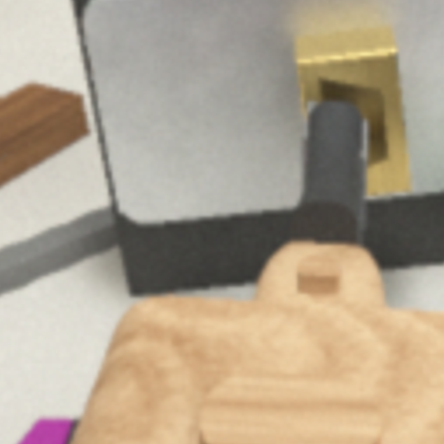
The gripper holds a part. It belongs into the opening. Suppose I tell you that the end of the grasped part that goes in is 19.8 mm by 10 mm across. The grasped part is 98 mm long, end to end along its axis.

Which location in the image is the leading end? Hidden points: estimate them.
(337, 152)

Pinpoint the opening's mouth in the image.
(355, 128)

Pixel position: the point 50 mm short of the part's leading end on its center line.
(318, 351)

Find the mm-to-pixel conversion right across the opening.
5.8

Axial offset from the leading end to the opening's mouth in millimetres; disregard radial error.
4 mm

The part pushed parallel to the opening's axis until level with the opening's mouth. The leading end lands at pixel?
(336, 140)

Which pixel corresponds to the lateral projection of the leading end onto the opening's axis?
(356, 139)

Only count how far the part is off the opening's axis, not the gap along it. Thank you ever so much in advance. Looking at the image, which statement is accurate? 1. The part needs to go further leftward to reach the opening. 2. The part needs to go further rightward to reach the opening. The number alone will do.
2

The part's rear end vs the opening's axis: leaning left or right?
left

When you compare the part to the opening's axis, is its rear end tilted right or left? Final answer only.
left

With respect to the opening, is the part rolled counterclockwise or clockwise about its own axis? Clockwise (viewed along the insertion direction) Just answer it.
clockwise

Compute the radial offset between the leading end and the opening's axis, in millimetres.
4 mm
